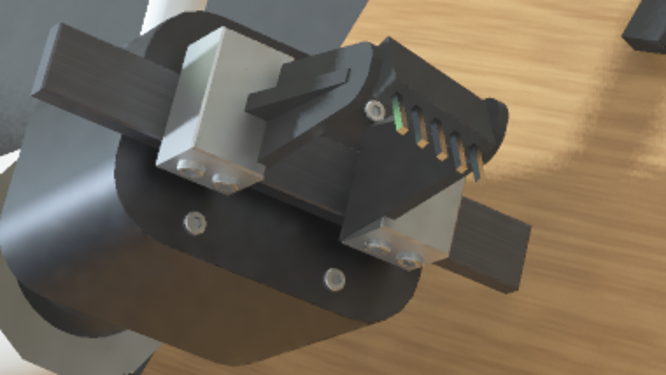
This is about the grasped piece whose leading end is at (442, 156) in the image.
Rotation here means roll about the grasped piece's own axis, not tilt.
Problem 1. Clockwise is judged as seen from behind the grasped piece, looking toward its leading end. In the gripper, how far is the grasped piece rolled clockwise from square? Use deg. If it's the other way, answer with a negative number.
-10.0

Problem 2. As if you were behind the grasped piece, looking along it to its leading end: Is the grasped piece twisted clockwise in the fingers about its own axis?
No

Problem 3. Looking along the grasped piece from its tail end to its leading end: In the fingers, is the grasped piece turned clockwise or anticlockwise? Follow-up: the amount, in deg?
10.0° anticlockwise

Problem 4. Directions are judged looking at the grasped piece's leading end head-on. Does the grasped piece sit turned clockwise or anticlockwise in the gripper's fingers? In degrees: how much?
10.0° clockwise
